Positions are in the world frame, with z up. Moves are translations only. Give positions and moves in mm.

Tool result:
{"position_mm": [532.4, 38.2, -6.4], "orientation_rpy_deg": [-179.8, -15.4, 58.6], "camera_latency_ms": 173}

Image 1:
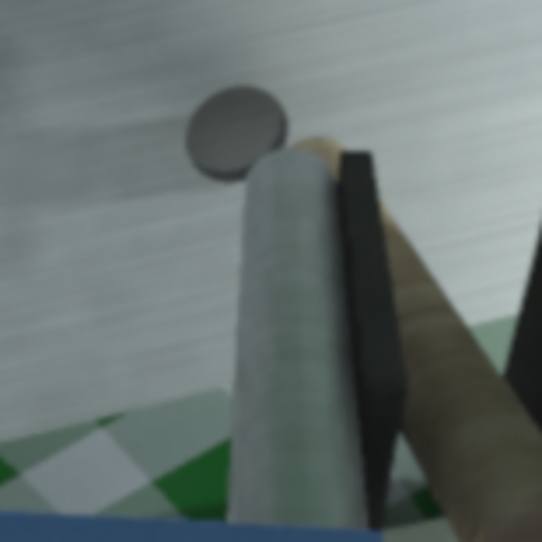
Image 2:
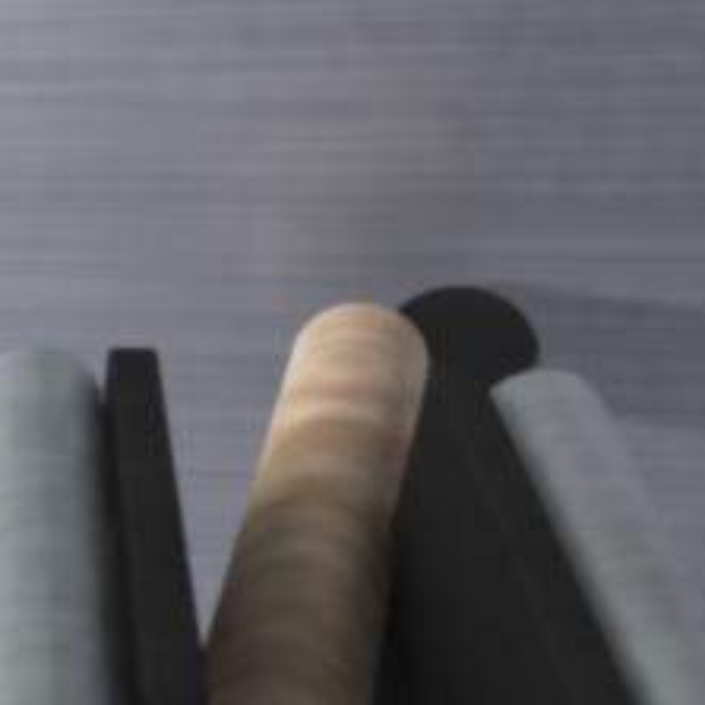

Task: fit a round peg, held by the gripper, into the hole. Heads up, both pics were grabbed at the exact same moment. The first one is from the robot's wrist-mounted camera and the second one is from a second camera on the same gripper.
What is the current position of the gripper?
[532.4, 38.2, -6.4]

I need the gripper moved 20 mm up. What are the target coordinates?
[532.4, 38.2, 13.6]

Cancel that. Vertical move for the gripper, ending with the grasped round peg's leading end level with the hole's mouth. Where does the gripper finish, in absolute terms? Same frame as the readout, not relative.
[532.4, 38.2, -10.9]
